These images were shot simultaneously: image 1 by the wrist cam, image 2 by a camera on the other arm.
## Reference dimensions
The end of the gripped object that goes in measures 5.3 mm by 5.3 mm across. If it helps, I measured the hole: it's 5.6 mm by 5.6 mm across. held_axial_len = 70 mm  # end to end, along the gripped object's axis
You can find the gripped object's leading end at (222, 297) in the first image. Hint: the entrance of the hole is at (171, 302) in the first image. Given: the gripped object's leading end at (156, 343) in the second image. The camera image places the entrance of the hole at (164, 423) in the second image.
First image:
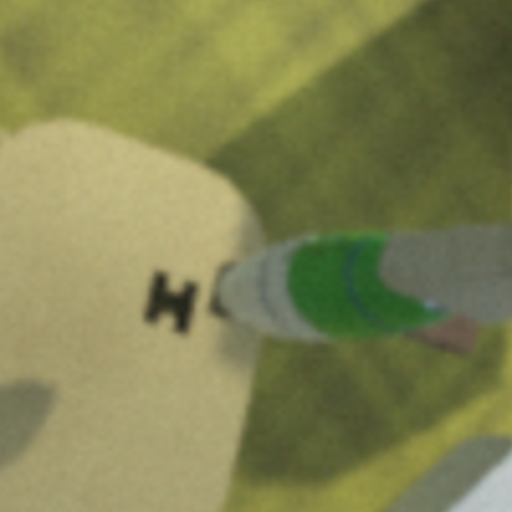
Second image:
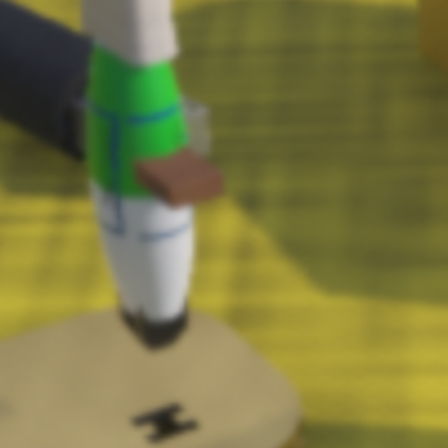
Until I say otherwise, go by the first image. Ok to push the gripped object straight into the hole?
Yes. It's lined up and straight, so slide it straight in.
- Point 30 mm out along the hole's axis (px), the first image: (348, 287)
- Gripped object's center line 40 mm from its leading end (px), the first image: (501, 274)
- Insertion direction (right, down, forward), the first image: [-0.37, 0.06, 0.93]
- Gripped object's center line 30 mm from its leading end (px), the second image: (130, 70)
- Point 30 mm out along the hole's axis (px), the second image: (140, 165)
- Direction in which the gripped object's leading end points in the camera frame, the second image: [0.06, 0.81, 0.58]
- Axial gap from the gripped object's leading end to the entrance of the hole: 9.8 mm
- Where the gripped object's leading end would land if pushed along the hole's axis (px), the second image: (163, 422)
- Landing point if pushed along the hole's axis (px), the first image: (170, 302)
